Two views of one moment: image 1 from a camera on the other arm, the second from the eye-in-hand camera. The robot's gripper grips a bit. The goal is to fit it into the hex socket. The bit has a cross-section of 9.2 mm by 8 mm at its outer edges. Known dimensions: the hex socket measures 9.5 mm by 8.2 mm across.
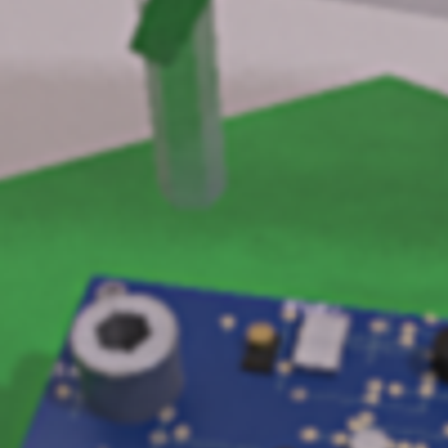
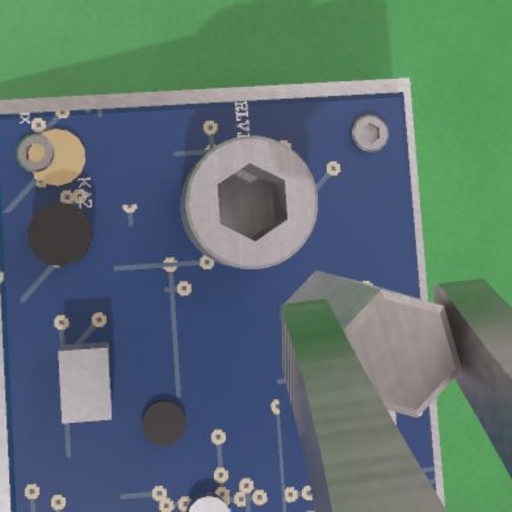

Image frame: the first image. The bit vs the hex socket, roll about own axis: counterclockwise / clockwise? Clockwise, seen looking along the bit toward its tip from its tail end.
counterclockwise
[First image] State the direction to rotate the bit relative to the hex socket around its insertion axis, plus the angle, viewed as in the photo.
clockwise, 12°
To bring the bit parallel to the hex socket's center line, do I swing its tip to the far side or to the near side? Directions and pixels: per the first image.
near side
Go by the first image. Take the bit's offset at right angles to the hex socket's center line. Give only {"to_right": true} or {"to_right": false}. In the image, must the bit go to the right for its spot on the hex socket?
{"to_right": false}
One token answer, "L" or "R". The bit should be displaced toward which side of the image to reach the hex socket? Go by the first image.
L
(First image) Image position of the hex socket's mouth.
[122, 331]
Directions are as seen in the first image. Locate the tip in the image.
[192, 191]
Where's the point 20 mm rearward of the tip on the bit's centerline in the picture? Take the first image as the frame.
[181, 72]
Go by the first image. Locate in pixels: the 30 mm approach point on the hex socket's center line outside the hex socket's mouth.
[96, 178]
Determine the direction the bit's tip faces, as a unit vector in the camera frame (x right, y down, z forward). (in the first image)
[0.08, 0.57, 0.82]
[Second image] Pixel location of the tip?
[328, 315]
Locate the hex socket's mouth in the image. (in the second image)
[252, 202]
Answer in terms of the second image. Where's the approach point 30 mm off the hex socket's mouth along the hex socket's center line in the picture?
[290, 190]
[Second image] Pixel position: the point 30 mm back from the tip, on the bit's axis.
[393, 350]
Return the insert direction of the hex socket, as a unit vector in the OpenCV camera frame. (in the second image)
[-0.09, 0.10, 0.99]
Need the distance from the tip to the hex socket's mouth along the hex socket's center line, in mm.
26.5 mm
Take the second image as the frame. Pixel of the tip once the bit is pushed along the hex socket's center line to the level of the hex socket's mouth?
[287, 302]
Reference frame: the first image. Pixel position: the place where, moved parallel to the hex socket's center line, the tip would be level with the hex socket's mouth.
[207, 325]
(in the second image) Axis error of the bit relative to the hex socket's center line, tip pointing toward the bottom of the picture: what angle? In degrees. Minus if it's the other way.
-1
